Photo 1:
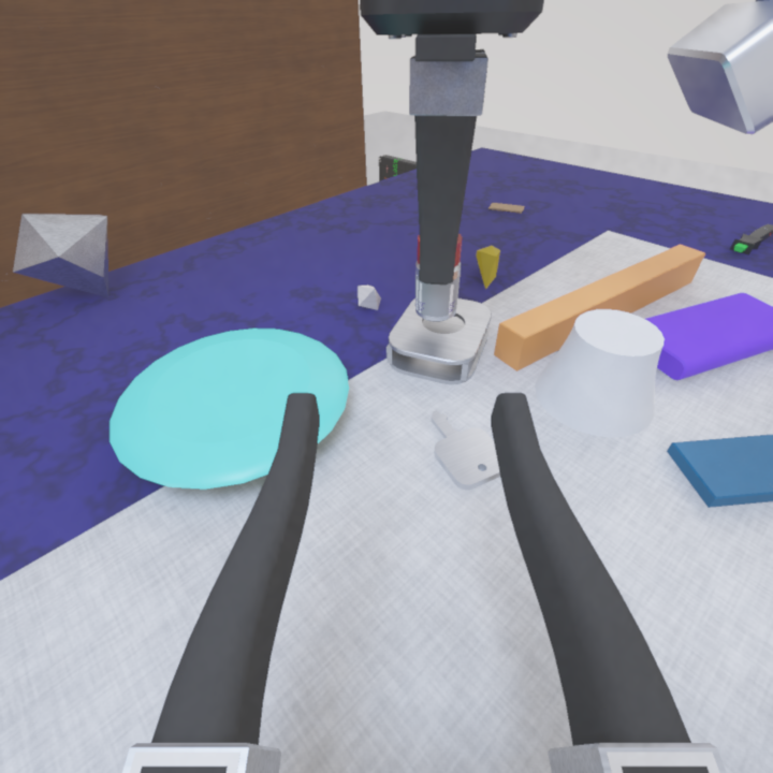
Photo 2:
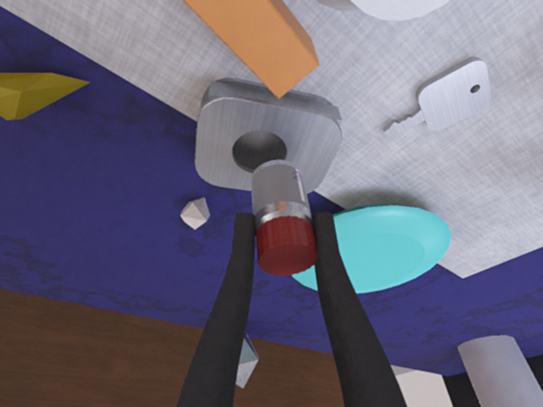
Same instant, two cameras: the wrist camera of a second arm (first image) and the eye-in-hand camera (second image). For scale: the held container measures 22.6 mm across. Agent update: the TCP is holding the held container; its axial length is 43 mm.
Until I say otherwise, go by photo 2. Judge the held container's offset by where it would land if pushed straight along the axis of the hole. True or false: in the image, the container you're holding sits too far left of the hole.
False
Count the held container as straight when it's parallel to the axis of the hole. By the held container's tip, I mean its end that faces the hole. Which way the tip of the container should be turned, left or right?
It should be turned to the right.
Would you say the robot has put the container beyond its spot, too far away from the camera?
Yes
